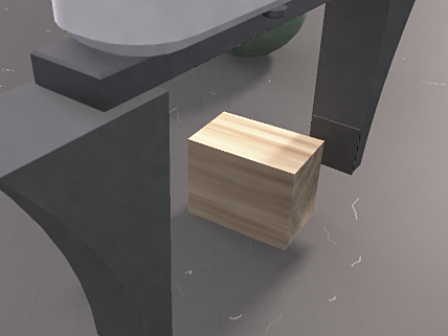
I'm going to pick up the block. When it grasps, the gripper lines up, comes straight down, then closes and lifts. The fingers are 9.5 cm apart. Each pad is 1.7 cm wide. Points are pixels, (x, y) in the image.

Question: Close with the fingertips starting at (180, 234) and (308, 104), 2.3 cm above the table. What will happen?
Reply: It's held firmly, and lifts cleanly.
